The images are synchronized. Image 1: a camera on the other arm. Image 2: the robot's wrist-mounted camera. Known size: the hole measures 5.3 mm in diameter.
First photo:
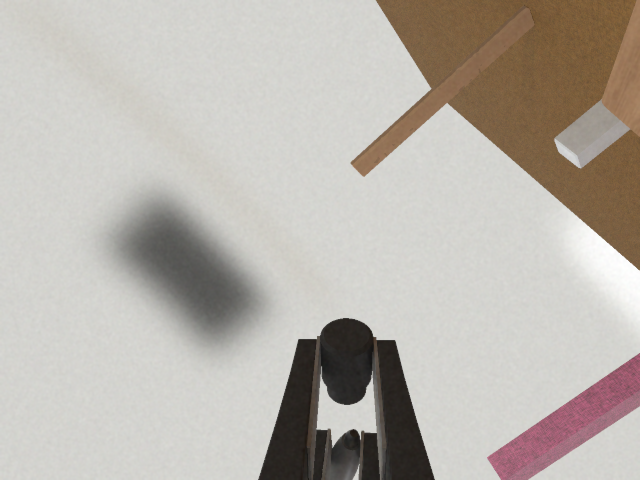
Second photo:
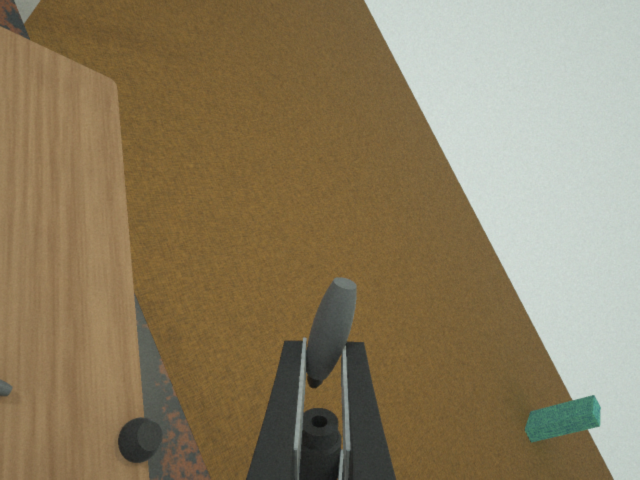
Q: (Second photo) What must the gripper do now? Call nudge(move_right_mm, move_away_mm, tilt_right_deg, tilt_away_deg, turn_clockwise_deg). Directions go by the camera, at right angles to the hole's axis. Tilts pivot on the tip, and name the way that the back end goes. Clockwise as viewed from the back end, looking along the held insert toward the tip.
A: nudge(2.7, 3.9, -11, -2, 0)
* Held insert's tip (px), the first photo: (354, 433)
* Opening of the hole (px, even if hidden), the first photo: (346, 388)
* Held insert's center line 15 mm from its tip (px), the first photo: (345, 456)
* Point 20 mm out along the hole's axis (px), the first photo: (346, 426)
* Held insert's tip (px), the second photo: (313, 385)
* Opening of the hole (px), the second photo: (319, 421)
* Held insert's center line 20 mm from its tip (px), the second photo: (330, 329)
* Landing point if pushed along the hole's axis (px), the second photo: (310, 429)
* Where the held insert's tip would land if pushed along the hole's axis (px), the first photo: (354, 399)
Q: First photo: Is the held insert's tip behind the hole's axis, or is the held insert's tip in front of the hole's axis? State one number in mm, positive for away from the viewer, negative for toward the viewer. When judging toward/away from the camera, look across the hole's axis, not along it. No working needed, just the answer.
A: -4.0
